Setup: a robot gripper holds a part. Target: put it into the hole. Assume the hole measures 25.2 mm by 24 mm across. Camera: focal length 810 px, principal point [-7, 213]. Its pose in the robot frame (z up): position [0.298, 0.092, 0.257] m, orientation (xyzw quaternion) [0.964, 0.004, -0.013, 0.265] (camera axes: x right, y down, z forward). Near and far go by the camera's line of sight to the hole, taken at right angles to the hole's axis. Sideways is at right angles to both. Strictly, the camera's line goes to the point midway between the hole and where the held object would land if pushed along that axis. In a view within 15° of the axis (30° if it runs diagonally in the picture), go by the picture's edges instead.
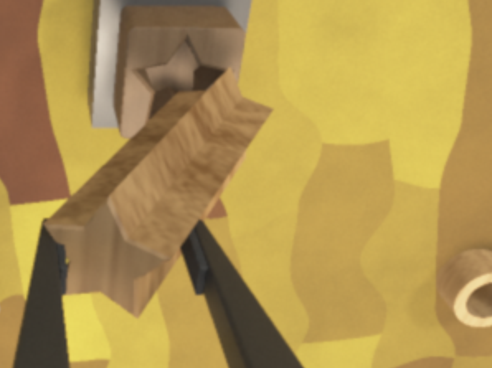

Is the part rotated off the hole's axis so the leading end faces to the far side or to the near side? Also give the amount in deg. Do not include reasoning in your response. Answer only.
Far side, 17°

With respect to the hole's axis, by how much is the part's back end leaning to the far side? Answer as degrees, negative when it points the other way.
-17

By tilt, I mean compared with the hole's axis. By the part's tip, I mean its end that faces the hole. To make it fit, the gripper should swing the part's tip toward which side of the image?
Left

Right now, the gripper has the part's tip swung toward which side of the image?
Right

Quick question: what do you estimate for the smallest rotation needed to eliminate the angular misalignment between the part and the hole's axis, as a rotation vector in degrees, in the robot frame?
[2, 27, 0]

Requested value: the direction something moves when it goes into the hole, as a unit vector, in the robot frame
[0.00, 0.00, -1.00]

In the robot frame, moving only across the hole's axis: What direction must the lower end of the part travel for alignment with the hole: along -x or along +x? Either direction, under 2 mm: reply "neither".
-x

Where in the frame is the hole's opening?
[180, 86]

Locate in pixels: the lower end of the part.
[223, 114]

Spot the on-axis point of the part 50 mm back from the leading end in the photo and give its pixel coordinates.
[160, 190]

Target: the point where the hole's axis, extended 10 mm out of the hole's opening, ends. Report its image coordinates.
[187, 99]

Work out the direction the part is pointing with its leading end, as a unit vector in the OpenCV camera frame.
[0.48, -0.41, 0.77]

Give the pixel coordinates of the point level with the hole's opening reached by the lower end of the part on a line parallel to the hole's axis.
[206, 82]
